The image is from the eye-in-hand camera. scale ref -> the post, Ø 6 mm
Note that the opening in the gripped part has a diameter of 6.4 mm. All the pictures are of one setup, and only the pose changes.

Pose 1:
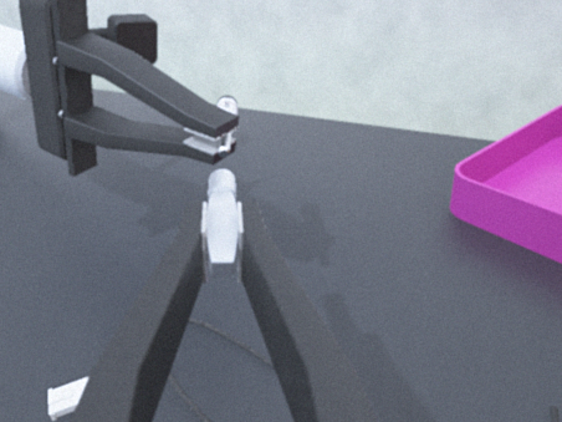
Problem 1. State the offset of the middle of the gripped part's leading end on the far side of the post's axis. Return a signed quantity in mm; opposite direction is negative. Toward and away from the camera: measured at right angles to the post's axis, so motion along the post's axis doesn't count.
1.3
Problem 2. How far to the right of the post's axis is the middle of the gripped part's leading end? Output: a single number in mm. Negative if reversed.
0.1
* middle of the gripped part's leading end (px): (222, 180)
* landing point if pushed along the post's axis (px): (223, 155)

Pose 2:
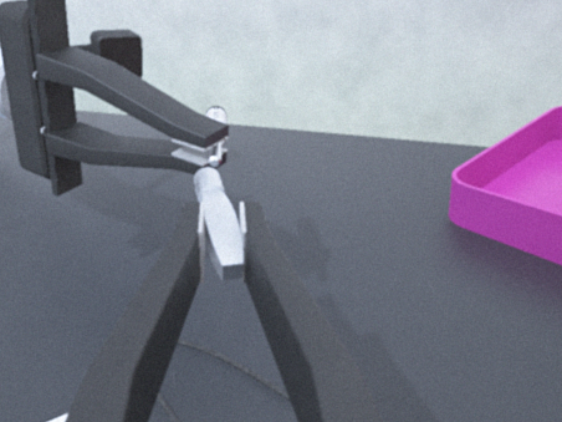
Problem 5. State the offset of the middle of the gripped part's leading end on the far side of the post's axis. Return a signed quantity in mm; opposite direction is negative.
1.8
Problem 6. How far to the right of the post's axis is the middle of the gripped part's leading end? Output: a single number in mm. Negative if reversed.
-3.2
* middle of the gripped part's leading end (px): (206, 178)
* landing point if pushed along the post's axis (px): (207, 166)

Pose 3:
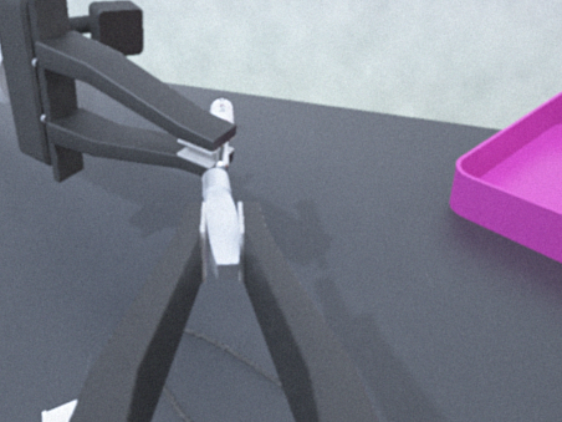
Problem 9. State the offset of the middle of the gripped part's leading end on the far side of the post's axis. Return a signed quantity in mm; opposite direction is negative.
0.2
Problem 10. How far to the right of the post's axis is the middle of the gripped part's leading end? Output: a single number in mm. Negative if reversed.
-3.1
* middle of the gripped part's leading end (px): (215, 179)
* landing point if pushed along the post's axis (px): (215, 168)

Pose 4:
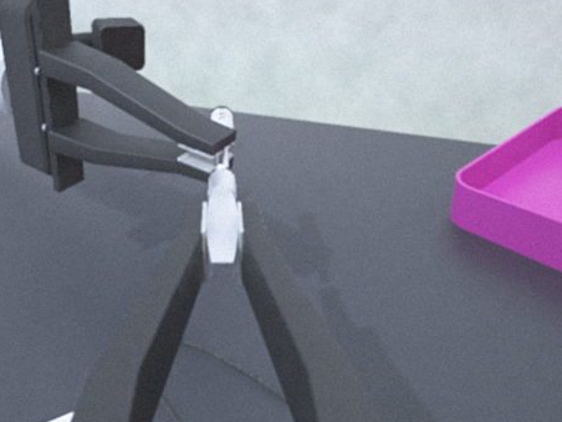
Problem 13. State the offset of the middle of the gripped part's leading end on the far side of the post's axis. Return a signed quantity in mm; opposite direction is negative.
0.0
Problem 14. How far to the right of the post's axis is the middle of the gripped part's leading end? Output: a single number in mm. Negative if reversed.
0.0
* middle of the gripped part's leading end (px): (222, 180)
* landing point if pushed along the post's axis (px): (222, 171)

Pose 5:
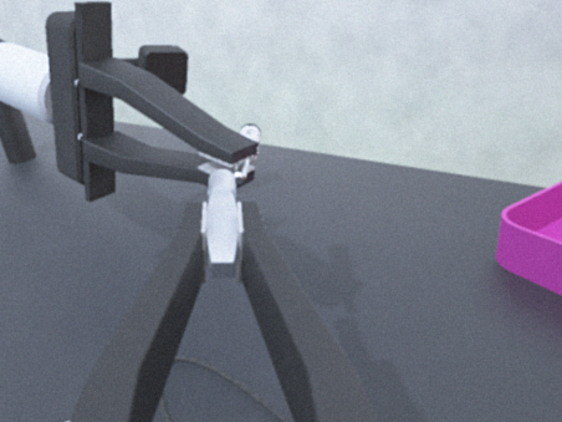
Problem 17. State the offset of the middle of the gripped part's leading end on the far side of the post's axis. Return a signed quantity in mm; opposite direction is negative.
-0.1
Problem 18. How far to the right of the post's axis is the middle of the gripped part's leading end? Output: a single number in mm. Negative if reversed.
-7.1
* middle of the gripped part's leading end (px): (222, 180)
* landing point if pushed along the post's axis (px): (224, 174)

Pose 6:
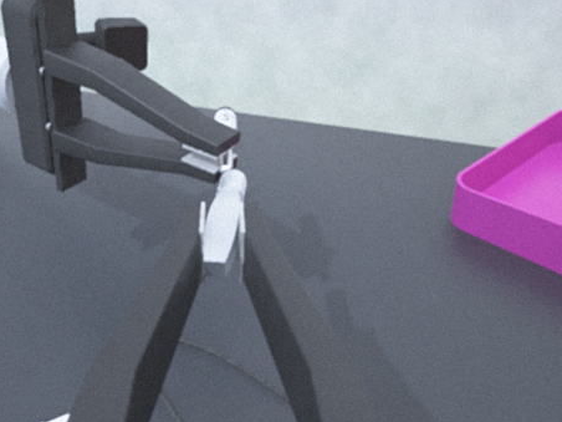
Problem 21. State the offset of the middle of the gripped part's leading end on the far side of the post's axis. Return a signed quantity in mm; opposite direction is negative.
-0.4
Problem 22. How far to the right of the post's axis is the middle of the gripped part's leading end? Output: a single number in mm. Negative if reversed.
3.1
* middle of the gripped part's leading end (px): (233, 181)
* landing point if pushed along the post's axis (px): (233, 171)

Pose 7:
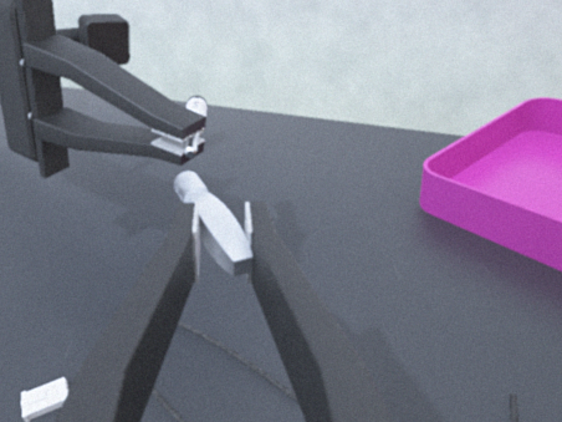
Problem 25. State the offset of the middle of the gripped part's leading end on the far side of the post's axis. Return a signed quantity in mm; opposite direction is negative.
-0.2
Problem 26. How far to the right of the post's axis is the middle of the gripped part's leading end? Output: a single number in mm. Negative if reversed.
0.0
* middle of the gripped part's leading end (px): (186, 183)
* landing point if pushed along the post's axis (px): (190, 153)

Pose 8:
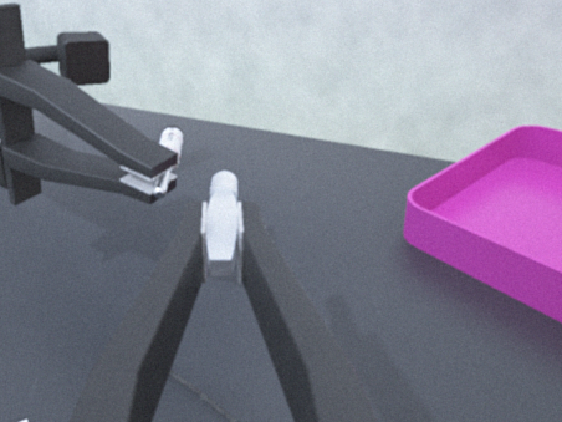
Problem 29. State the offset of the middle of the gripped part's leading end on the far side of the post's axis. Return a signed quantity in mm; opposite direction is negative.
-15.6
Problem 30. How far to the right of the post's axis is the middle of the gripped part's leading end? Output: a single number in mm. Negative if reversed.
29.5
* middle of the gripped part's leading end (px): (224, 182)
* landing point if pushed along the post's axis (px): (224, 172)
